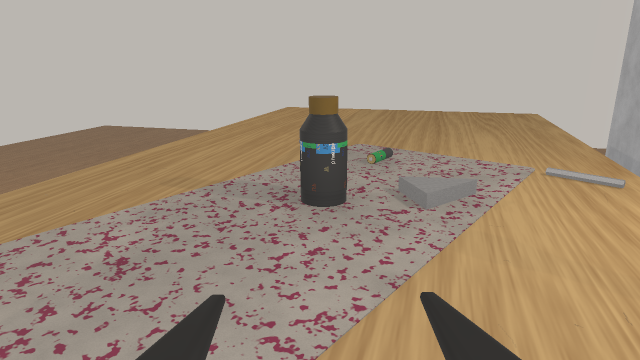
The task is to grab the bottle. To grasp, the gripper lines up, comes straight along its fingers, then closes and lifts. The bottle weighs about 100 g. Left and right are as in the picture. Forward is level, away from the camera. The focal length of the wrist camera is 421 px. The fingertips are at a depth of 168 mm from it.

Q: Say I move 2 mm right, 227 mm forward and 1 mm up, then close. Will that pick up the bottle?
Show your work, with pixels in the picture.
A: Open fingertips: [280, 162] and [365, 161]
Their height above the table: 45 mm
Way in: clear.
Between the pads: nothing. They close 3 mm short of it.
Answer: No

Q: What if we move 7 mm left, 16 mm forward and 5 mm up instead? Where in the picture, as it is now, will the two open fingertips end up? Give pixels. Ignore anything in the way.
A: [215, 268] and [395, 266]

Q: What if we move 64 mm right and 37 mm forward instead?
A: [373, 256] and [533, 254]

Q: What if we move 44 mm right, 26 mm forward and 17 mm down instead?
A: [332, 299] and [497, 297]
